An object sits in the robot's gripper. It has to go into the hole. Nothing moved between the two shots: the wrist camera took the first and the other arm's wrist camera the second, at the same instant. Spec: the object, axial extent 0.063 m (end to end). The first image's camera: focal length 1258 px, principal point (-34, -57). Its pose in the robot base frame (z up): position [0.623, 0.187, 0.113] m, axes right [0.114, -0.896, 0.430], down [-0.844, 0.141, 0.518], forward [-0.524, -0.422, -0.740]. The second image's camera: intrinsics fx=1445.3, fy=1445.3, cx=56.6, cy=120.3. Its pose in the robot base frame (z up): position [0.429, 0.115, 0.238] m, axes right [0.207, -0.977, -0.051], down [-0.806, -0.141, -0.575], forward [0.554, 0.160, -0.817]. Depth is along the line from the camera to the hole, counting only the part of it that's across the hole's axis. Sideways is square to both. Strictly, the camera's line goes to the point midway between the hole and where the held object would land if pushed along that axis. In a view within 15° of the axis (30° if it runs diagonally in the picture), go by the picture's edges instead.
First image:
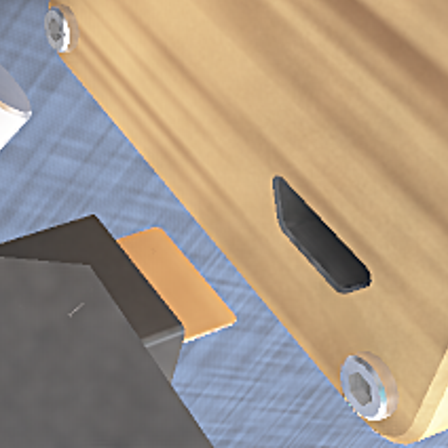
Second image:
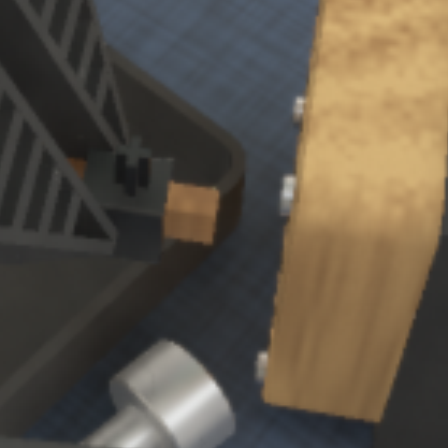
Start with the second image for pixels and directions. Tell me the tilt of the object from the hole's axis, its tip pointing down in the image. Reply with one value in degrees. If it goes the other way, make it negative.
0.3

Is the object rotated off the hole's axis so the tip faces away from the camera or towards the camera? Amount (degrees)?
1.9° away

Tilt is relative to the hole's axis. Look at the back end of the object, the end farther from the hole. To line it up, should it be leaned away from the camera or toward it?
Away
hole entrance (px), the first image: (315, 240)
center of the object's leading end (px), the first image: (193, 283)
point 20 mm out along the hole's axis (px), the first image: (130, 297)
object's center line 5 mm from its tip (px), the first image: (148, 299)
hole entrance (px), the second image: (292, 197)
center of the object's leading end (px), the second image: (215, 220)
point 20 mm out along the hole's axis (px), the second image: (157, 177)
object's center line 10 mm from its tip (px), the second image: (148, 210)
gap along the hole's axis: 10.6 mm
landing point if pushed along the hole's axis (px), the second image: (287, 231)
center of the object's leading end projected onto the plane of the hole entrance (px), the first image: (285, 254)

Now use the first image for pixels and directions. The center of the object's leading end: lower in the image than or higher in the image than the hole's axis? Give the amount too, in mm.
0.4 mm lower
